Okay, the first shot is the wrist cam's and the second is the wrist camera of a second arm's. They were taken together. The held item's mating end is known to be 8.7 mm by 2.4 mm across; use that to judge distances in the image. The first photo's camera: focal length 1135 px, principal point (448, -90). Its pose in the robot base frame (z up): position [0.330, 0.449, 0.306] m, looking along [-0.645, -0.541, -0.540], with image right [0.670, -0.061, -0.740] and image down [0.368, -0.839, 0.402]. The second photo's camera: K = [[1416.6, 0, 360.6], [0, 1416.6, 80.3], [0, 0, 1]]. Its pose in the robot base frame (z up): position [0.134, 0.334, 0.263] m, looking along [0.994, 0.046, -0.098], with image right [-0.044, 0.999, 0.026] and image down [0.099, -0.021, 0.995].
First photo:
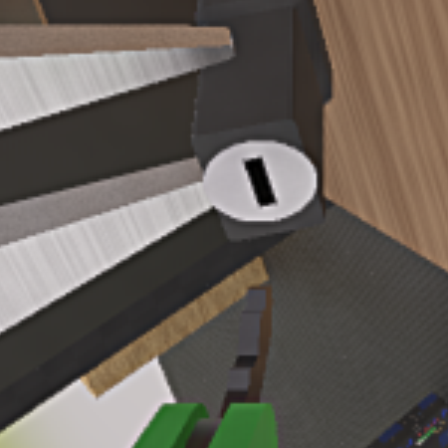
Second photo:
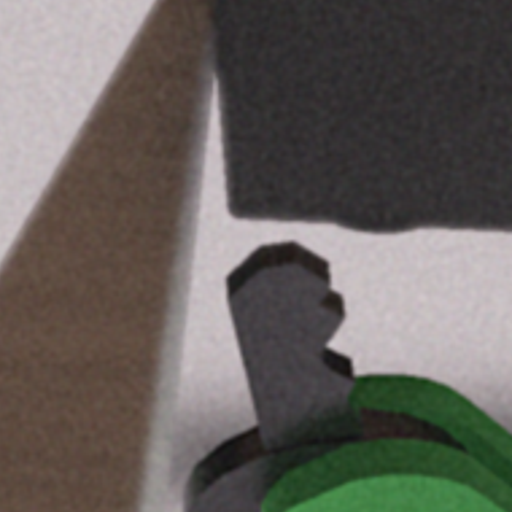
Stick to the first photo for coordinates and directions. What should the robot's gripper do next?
Tilt the held item's rear end 7 degrees to the right and 5 degrees further from the camera, pivoting on its tip. Turn it 9 degrees anticlockwise, as seen from its rear end. Shift the held item 1 mm to the left and 7 mm nearer to the camera. Then push it straight in.
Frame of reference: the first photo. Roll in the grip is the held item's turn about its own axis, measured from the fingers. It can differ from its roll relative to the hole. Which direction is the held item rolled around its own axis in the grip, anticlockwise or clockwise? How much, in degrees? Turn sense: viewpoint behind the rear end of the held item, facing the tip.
0 degrees
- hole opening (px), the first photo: (260, 182)
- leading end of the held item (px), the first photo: (262, 293)
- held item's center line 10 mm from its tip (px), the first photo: (250, 356)
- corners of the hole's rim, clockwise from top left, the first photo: (242, 159), (261, 156), (277, 203), (258, 207)
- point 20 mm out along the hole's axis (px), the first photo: (254, 308)
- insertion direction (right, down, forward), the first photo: [-0.10, -0.53, 0.84]
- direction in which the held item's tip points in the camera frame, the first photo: [0.00, -0.45, 0.89]
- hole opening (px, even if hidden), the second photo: (381, 146)
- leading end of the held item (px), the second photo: (277, 254)
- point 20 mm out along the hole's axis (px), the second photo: (373, 307)
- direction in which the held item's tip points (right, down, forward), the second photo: [-0.09, -0.73, -0.68]
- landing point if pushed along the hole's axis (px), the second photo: (273, 153)
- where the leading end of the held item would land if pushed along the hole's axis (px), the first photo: (265, 221)
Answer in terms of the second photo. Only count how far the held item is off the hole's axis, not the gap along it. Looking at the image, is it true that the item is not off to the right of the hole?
Yes
